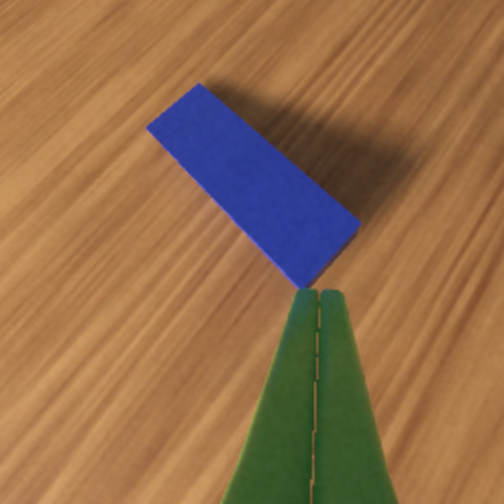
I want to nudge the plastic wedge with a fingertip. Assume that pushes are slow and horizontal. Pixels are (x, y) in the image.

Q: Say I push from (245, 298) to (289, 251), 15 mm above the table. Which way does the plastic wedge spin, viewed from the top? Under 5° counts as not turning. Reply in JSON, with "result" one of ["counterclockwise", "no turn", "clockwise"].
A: {"result": "counterclockwise"}
